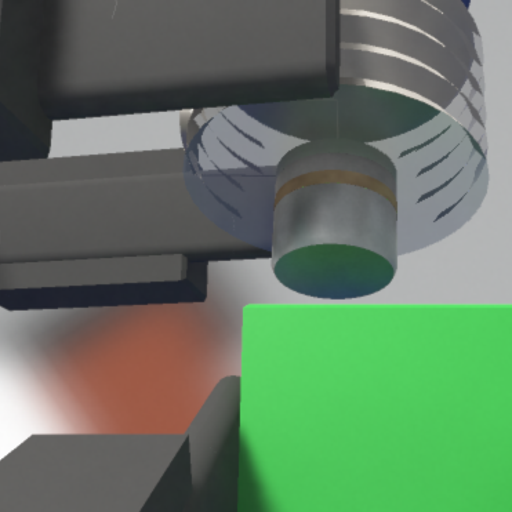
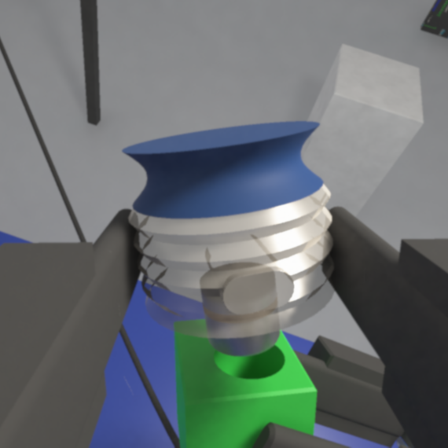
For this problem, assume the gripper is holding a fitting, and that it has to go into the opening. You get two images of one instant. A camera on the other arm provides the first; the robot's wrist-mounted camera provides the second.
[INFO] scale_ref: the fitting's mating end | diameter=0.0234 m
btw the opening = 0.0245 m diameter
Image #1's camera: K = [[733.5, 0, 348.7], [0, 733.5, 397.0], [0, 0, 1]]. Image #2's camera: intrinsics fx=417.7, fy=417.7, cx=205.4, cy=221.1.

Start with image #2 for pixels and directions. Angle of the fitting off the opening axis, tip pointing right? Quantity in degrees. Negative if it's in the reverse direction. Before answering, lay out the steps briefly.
Tip at (244, 335)
50 mm back along its center line: (225, 185)
If it were straight, that would be at (246, 183)
The difference has a component of 21.3 px left
At about 3.46 px/mm, that's 21.3 / 3.46 = 6.2 mm
Its back end leans asin(6.2 / 50) = 7° that way, so its tip points right
=> 7
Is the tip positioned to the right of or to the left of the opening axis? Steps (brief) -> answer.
Tip at (244, 335), opening at (249, 356)
Gap along the axis ≈ 11.9 mm
Pushed straight in, it lands at (243, 367)
Its miss has a component of 5.3 px left
Scale that way ≈ 2.97 px/mm
Offset = 5.3 / 2.97 = 1.8 mm
=> Left
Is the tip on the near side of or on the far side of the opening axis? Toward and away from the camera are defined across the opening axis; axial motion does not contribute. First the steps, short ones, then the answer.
Image #2: tip at (244, 335), opening at (249, 356)
Image #1: tip at (334, 273), opening at (365, 331)
Let g be the gap along the axis, d the offset away from image #2's camera, and s the offset to the right in image #2
s ≈ -1.8 mm
In image #2 it looks 6.3 mm out along the axis: 0.83 g + 0.56 d = 6.3
In image #1 it looks -5.8 mm across the axis (right is positive): 0.97 d - 0.22 s = -5.8
Solving: g = 11.9 mm, d = -6.4 mm
=> Near side
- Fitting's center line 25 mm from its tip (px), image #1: (337, 158)
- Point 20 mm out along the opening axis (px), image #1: (365, 225)
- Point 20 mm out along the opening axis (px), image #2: (250, 304)
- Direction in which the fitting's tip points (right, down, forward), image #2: [0.13, 0.95, 0.28]
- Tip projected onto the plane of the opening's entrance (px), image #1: (333, 335)
